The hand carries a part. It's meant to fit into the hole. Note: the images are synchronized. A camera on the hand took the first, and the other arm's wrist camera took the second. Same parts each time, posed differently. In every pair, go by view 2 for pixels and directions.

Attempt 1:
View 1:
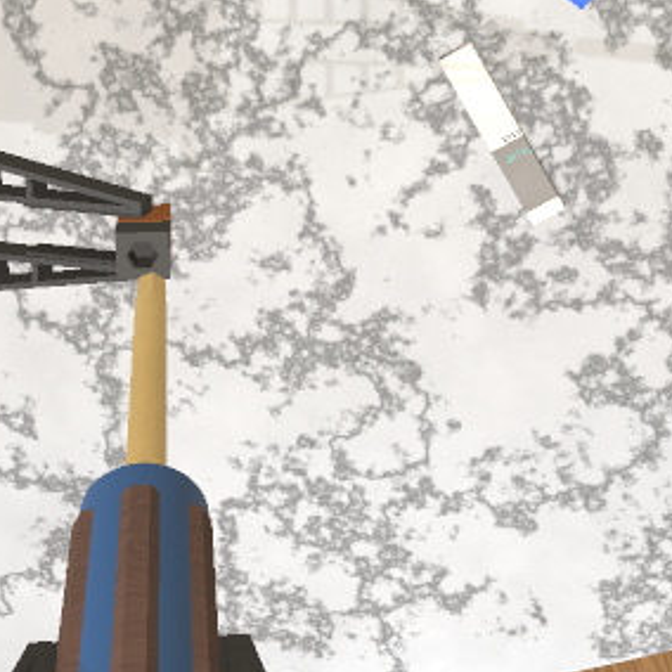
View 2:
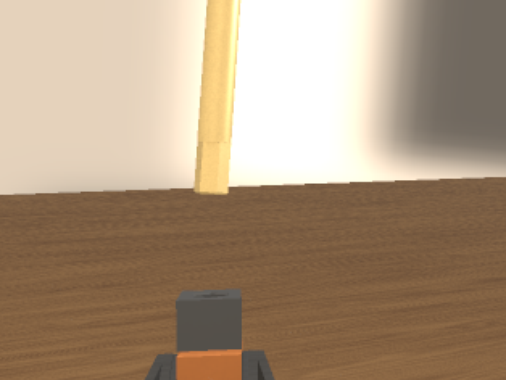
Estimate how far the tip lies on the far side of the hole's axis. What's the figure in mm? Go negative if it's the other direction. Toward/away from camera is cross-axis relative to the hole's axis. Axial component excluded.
2.5

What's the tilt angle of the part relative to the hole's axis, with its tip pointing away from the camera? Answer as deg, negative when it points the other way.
-0.5

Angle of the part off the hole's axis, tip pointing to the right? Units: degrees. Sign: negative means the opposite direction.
-4.8

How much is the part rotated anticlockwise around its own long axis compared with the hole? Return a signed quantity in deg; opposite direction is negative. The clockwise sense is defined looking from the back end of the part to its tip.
22.9

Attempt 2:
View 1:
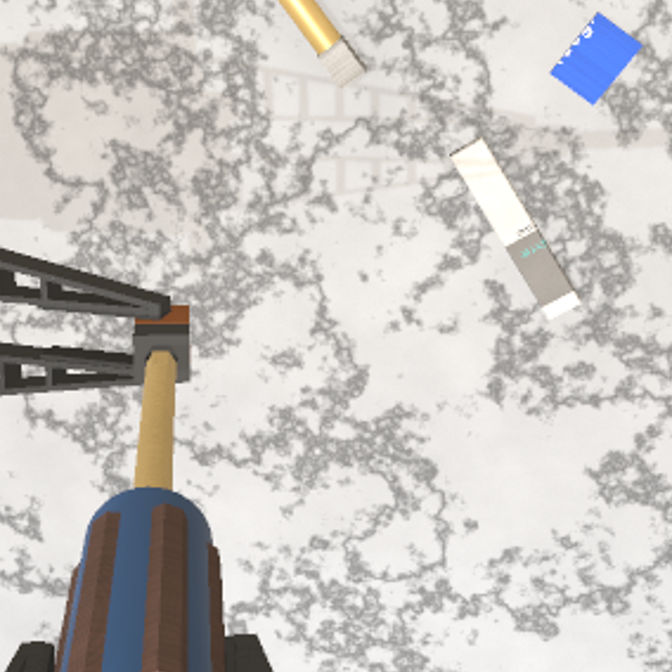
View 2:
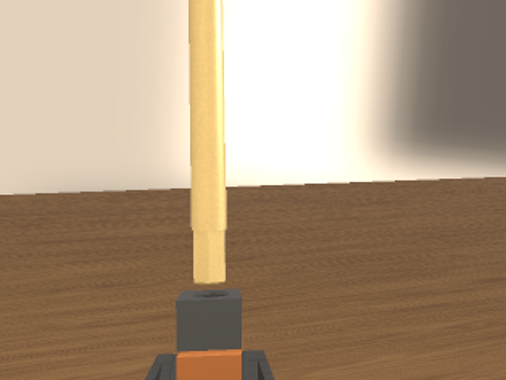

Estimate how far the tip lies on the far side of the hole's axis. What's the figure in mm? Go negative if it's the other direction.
0.0

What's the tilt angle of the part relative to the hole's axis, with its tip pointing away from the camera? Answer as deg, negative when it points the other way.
0.0

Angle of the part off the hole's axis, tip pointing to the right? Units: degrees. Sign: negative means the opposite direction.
0.0

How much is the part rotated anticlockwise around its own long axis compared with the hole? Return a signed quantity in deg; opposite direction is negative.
0.0

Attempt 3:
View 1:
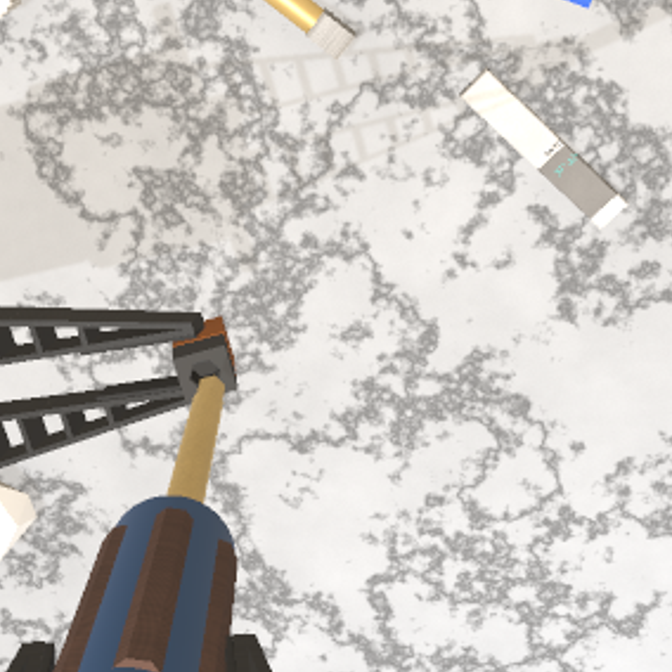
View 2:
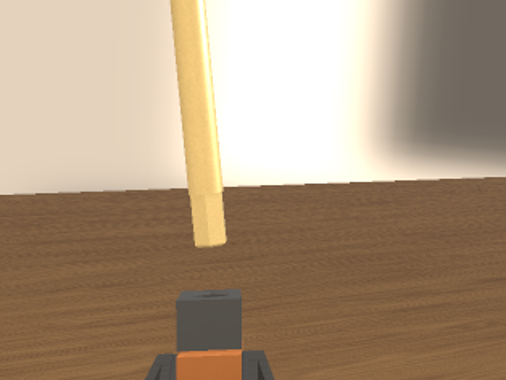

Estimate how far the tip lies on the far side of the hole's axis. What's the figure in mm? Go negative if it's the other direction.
1.2

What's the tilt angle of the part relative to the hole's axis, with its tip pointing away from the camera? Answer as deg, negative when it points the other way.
4.0

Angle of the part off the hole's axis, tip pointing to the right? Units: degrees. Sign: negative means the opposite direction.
4.6

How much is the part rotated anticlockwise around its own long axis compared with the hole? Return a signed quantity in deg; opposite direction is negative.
-1.1

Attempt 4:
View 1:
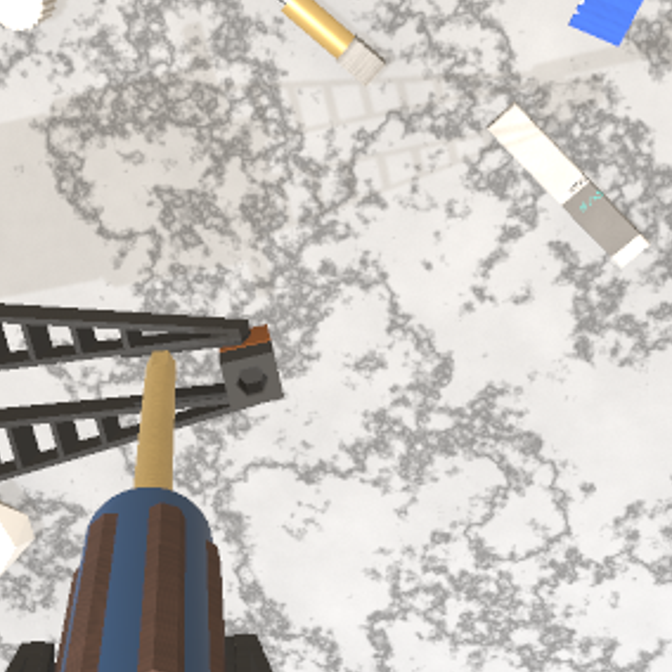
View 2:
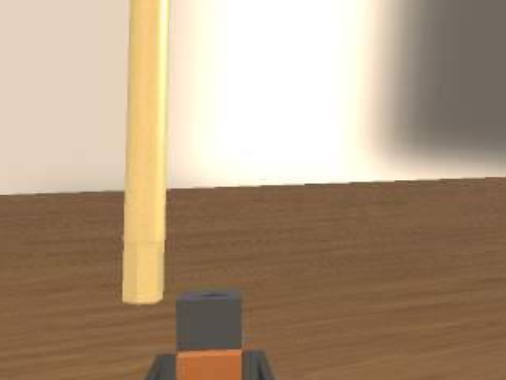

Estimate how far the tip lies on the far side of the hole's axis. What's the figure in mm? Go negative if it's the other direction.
-17.9

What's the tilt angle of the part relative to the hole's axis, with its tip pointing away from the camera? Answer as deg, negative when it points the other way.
0.7

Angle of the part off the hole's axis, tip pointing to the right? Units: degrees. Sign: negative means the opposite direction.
-1.8

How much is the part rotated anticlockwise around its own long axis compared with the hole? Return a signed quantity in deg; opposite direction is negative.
-9.8

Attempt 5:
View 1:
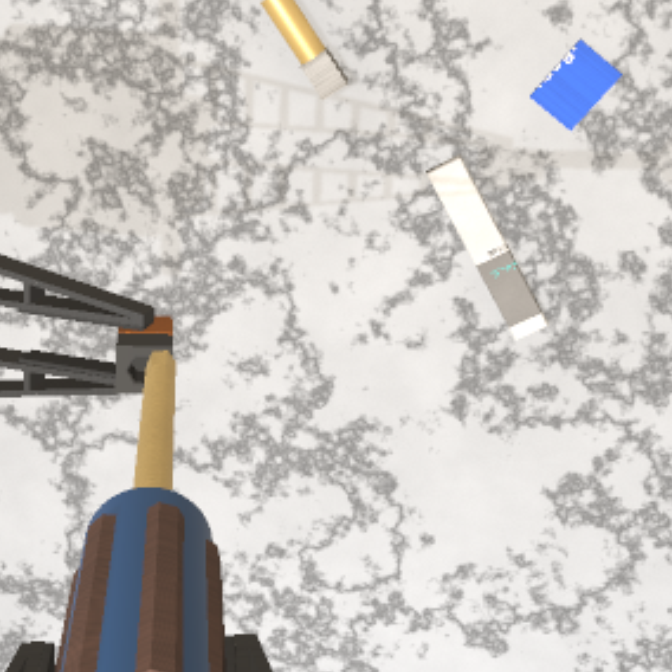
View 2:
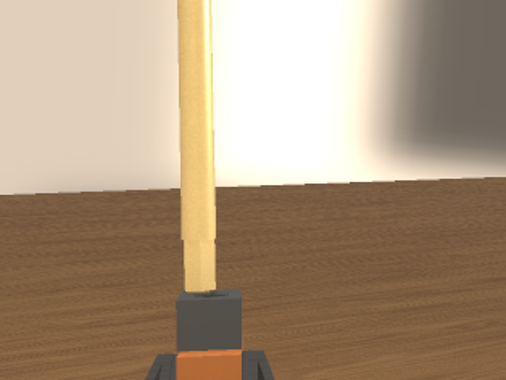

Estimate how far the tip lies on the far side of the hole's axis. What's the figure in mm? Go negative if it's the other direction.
4.0

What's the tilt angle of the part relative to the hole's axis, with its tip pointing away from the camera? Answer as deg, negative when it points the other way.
1.3

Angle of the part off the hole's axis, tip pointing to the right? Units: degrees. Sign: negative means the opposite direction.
0.3

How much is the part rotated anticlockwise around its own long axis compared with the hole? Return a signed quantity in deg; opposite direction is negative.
7.2
